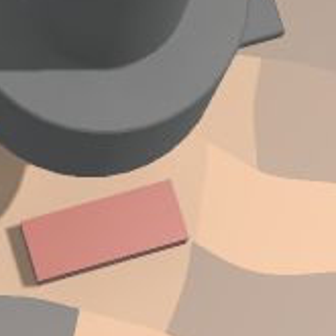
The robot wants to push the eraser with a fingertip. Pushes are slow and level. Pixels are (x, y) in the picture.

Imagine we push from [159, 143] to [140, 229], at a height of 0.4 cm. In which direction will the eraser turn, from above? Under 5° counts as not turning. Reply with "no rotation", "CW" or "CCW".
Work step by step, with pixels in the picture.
In the picture, it goes mostly down.
The center of mass is at [103, 232].
The push's line passes right of the center of mass.
Pushing down, right of the center of mass, turns it clockwise.
Answer: CW
